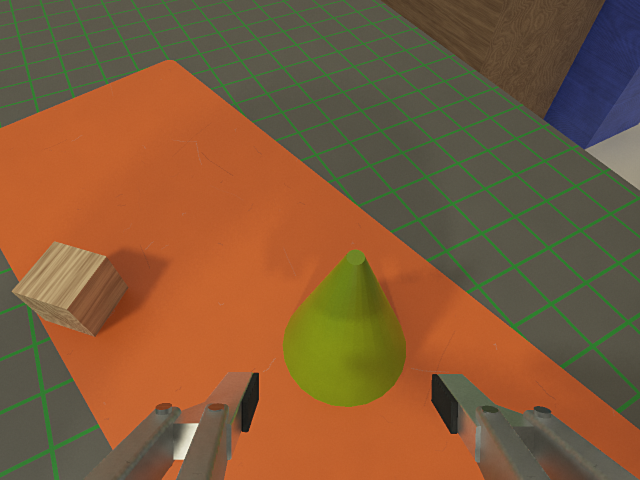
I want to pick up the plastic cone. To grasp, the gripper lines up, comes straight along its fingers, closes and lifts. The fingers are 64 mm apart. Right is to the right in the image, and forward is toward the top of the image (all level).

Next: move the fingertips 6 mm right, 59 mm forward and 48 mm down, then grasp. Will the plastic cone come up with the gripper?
Yes

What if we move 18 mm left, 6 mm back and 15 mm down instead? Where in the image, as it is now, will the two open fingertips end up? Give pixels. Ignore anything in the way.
(216, 414) and (380, 415)

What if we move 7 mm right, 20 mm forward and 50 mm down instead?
(288, 377) and (417, 379)

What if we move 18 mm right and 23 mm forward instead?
(309, 327) and (467, 329)

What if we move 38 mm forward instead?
(266, 295) and (417, 296)
